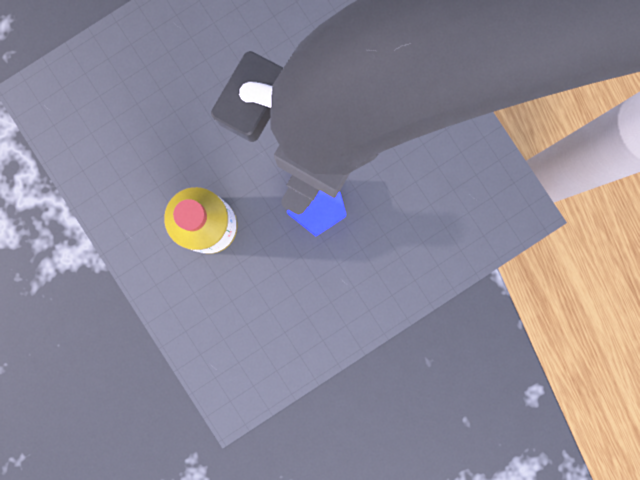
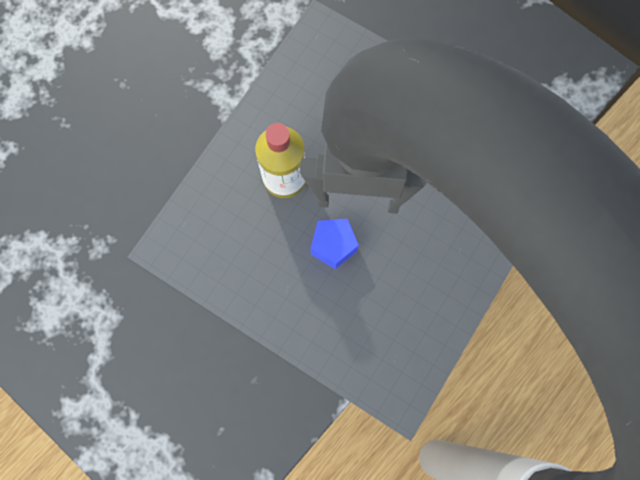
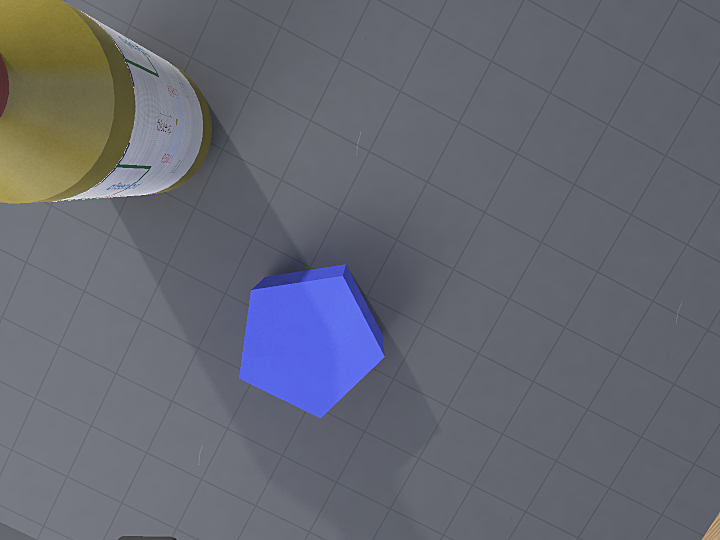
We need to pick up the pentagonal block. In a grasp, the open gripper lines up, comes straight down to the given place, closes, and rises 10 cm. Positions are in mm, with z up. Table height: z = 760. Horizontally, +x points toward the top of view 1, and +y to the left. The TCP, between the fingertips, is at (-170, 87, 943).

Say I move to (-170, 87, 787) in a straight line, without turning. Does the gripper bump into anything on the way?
Yes.
